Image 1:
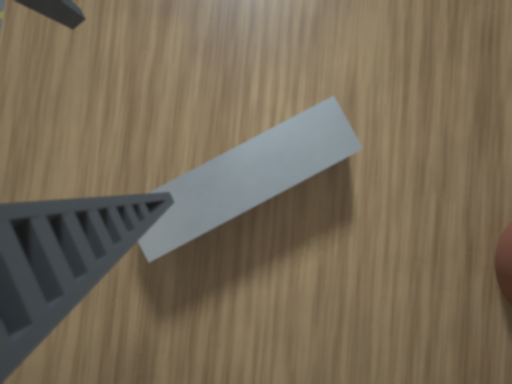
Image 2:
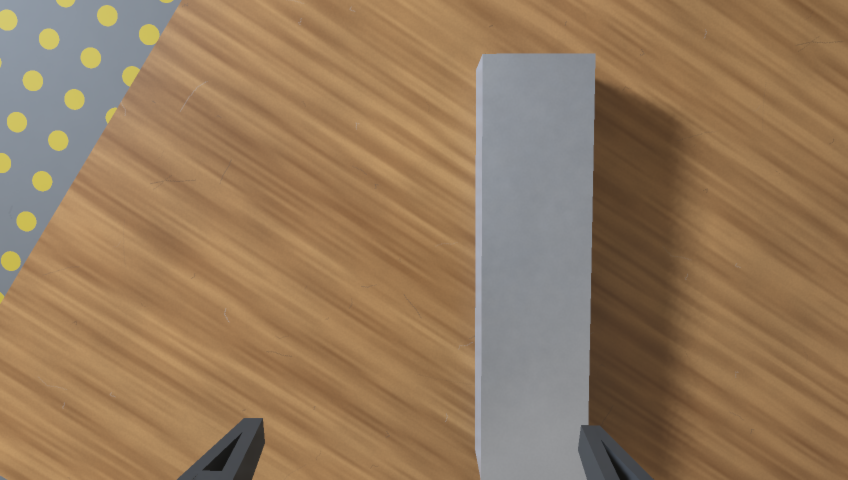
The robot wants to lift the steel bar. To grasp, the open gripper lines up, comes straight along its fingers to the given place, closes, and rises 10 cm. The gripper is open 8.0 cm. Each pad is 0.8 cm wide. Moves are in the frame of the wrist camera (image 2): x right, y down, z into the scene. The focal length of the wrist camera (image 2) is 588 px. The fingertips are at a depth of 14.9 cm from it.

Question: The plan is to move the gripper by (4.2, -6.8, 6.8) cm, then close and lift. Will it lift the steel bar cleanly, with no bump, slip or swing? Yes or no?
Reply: No

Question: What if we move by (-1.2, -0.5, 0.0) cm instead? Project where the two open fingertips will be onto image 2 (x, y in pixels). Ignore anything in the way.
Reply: (214, 411) and (530, 418)
